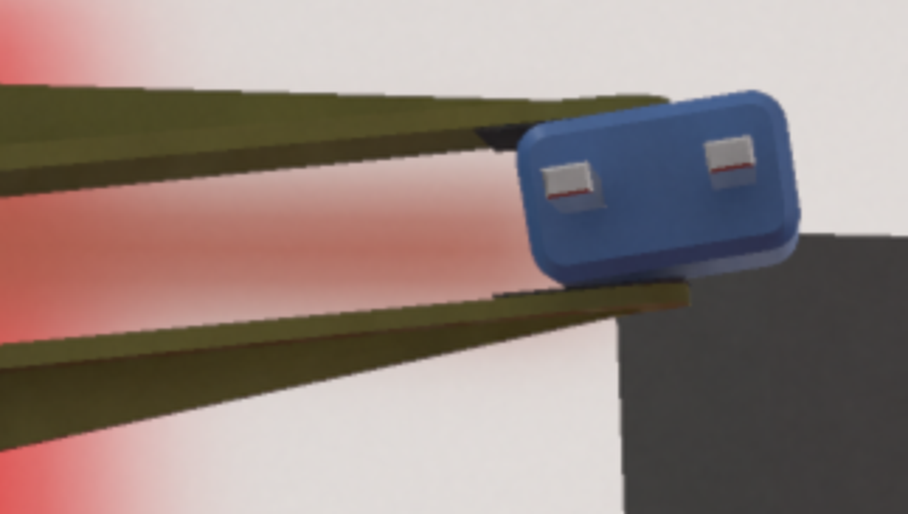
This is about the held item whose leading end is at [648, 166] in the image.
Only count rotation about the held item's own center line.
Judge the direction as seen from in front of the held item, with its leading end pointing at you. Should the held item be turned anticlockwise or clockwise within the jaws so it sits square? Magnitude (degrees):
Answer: Clockwise, 4°

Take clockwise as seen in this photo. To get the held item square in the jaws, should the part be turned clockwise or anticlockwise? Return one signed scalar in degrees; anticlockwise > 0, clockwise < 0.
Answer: -4
